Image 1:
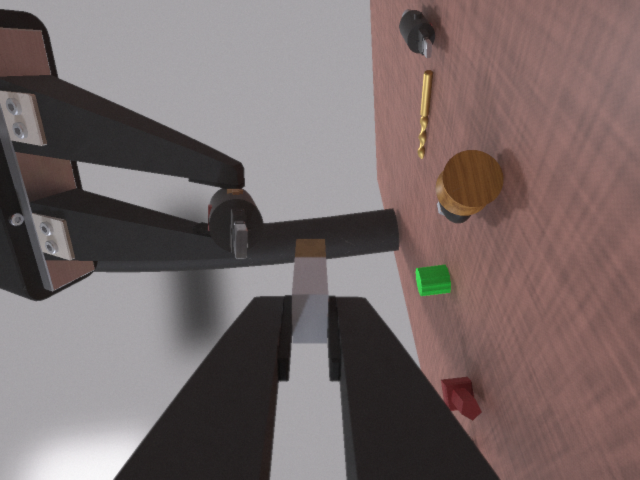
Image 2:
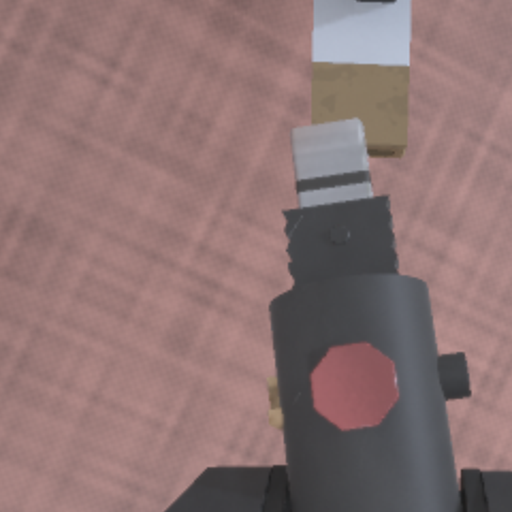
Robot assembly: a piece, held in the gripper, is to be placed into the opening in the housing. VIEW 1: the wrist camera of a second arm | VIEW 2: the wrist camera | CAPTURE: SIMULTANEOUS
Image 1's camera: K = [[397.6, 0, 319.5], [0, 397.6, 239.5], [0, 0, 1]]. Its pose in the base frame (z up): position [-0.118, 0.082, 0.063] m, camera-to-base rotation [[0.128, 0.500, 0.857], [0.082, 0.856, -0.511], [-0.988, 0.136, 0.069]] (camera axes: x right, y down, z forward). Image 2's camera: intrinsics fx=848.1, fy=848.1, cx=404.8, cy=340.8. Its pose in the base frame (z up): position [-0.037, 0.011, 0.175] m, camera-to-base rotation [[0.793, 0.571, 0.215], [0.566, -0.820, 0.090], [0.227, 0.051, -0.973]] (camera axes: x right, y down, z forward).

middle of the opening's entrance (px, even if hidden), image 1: (310, 259)
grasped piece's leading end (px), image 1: (241, 244)
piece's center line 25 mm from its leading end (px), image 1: (235, 220)
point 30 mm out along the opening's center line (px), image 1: (310, 213)
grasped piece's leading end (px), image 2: (326, 129)
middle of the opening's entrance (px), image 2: (359, 152)
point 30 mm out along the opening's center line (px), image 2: (353, 398)
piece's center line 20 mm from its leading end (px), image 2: (351, 317)
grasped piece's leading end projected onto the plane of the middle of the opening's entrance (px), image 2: (326, 119)
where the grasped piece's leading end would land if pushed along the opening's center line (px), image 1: (240, 246)

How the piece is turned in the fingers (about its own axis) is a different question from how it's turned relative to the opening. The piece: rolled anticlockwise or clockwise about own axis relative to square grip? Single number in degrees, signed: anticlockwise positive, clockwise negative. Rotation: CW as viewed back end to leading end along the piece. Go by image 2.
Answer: 4

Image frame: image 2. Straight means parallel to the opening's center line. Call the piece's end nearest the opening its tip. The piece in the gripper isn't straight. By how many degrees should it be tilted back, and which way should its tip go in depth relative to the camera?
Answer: 14°, tip toward the camera

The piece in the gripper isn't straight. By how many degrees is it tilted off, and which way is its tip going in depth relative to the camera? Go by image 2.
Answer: 14°, tip away from the camera

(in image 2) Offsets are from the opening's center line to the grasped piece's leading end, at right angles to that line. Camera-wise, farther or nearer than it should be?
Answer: Nearer

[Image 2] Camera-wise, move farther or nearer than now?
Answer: Farther

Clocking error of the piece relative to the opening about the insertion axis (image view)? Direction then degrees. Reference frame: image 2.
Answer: CCW 5 deg

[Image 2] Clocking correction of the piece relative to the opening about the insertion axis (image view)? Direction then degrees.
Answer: CW 5 deg

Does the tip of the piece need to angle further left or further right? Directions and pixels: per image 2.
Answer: Further right

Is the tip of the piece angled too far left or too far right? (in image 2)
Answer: Too far left

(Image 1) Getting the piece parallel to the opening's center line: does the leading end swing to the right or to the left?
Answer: left

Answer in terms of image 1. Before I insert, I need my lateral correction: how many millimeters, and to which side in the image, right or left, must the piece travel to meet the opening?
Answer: 16.9 mm, right

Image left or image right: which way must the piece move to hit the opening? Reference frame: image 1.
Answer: Image right
